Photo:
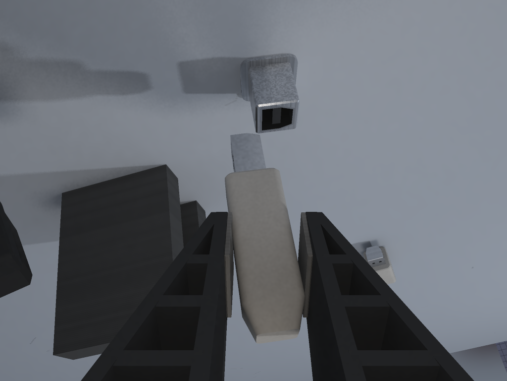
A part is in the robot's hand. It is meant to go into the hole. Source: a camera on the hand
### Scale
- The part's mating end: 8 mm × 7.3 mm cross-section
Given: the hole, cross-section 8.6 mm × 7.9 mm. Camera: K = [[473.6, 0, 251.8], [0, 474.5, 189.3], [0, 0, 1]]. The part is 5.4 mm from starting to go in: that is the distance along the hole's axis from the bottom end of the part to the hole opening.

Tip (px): (245, 142)
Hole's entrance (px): (277, 118)
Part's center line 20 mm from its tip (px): (256, 212)
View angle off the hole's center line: 53°
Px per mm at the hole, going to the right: 3.9
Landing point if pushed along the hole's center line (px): (242, 125)
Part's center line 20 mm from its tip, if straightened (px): (257, 213)
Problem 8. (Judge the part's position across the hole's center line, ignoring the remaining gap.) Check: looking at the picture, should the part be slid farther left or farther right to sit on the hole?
Farther right
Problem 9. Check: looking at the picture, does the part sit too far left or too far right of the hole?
Too far left
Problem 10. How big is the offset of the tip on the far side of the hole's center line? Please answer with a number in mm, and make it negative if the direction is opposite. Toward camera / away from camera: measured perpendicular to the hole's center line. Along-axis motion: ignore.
0.0
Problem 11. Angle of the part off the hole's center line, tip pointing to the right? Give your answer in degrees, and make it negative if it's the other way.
0
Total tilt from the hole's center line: 1°
